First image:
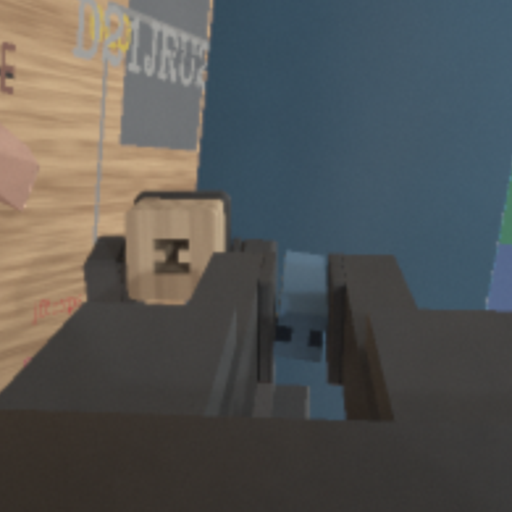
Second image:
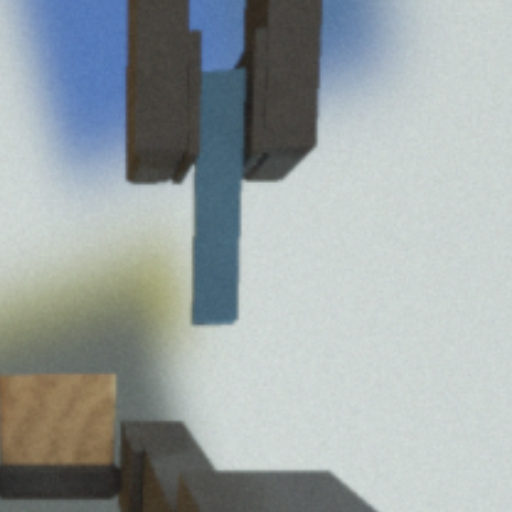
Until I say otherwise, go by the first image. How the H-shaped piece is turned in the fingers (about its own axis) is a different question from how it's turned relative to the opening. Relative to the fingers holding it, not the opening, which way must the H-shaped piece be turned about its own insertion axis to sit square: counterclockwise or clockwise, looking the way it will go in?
Counterclockwise
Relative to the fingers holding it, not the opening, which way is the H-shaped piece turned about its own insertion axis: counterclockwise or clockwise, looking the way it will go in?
Clockwise
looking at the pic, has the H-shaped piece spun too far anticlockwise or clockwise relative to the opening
clockwise
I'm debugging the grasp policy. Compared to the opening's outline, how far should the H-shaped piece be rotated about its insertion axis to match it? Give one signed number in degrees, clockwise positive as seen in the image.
-8°
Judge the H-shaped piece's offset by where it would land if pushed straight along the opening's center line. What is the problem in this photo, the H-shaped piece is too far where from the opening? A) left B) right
B
